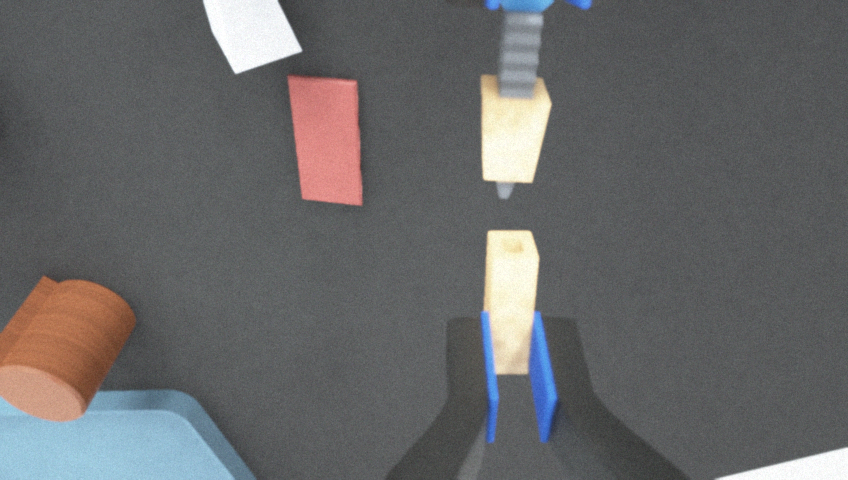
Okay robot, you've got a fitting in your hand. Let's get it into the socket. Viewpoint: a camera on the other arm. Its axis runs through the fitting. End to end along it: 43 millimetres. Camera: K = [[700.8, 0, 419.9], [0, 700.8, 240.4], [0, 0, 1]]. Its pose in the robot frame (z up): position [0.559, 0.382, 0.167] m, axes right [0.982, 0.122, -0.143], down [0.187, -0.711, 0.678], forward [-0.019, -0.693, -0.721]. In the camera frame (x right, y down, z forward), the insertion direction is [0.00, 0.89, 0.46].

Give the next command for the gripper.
Swing the fitting's tail end 2° to the left, pivoting on its leading end. Turn it 3° anticlockwise, as seen from its tail end. Shift the fitting 2.1 mm to the right. Then slide it straight in.
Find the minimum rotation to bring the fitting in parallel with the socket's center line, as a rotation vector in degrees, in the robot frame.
[-1, 0, 2]
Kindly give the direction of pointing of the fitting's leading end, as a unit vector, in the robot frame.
[0.12, -0.96, 0.26]
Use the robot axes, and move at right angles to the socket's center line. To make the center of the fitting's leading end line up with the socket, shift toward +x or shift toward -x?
+x
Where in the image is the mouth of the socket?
(512,244)
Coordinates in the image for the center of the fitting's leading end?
(503,194)
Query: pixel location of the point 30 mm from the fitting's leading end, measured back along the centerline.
(522,8)
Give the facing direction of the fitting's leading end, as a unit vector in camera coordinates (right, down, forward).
[-0.04, 0.88, 0.48]
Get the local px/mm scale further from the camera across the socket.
2.7
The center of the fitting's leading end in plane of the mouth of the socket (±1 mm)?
No
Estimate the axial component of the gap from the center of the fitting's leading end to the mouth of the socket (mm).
9.4 mm
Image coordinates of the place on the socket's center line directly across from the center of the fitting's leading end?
(515,194)
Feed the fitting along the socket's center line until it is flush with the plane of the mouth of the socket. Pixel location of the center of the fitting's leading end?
(500,244)
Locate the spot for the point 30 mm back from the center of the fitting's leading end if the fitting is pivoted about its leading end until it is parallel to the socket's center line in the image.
(514,7)
